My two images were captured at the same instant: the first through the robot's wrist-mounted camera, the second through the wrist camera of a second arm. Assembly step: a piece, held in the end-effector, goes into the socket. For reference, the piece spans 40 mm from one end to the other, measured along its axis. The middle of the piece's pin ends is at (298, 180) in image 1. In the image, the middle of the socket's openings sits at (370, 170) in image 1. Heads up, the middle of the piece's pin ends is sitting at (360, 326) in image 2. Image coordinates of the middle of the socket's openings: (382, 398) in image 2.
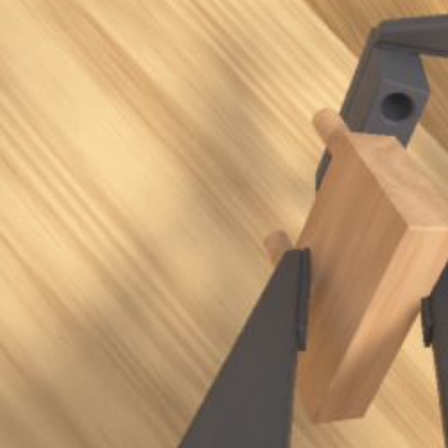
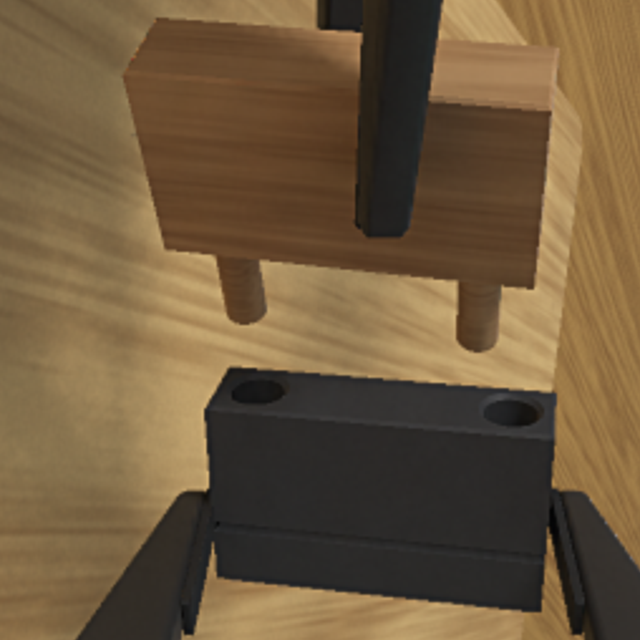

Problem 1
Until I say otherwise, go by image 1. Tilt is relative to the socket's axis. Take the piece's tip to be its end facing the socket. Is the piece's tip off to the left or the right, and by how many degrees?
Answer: The left, 20°
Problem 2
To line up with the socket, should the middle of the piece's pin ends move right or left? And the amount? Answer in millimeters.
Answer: Right, 14.2 mm
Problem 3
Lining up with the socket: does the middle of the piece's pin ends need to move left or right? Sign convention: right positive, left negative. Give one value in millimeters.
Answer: 14.2
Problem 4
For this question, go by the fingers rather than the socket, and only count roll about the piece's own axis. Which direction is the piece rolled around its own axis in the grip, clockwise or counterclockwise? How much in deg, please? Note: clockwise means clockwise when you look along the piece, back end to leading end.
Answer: Clockwise, 24°
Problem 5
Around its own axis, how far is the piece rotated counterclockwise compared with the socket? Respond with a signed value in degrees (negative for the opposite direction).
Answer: -2
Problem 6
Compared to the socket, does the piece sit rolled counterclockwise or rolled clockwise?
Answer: Clockwise
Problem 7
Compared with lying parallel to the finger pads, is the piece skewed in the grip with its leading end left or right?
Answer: Left
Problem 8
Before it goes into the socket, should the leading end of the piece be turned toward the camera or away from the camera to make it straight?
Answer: away
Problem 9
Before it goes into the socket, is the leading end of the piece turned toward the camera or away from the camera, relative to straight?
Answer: toward
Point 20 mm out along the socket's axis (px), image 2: (383, 236)
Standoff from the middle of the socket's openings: 2.2 mm
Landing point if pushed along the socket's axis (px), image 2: (360, 341)
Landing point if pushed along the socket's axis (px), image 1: (298, 173)
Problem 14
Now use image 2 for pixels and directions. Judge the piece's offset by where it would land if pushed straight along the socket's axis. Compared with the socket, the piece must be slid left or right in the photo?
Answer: Right
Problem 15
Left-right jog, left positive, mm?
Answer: -2.7 mm
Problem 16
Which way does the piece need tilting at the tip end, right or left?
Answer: Left
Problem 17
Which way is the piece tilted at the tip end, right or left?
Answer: Right
